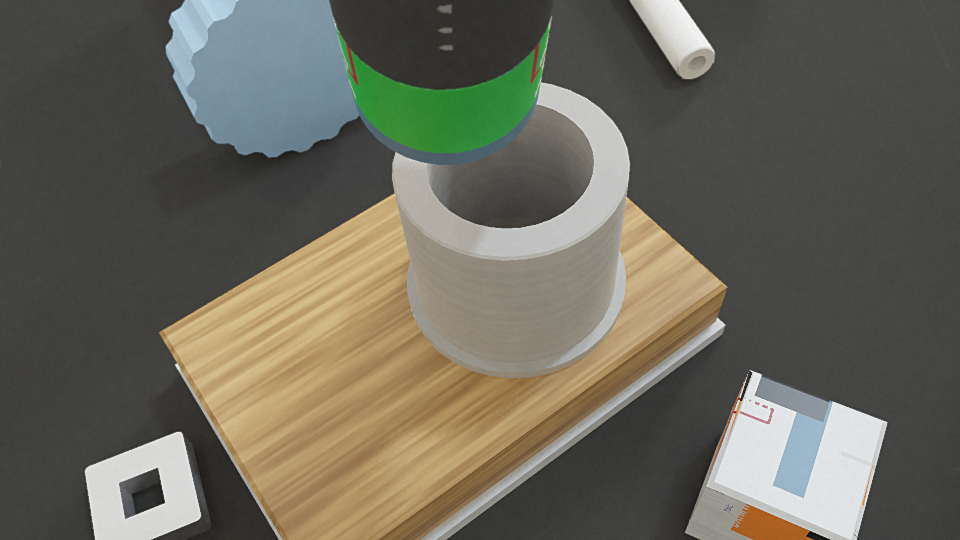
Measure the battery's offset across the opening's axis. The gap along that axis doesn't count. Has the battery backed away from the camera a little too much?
No
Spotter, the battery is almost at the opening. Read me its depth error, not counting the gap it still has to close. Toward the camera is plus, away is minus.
+2.7 mm
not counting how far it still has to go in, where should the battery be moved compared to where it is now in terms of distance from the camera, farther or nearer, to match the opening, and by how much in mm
farther, 2.7 mm
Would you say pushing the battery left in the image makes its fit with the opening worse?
Yes
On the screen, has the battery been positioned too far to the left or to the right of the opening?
It has been positioned too far to the left.
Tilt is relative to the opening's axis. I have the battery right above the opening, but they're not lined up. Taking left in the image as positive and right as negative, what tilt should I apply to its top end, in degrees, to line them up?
3.4°
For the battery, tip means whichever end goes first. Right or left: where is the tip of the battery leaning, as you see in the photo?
left
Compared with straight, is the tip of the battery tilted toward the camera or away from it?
The tip is tilted 16.6° away from the camera.
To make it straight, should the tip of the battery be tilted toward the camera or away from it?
The tip should be tilted 16.6° toward the camera.
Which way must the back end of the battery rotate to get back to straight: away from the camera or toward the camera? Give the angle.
Away from the camera, 16.6°
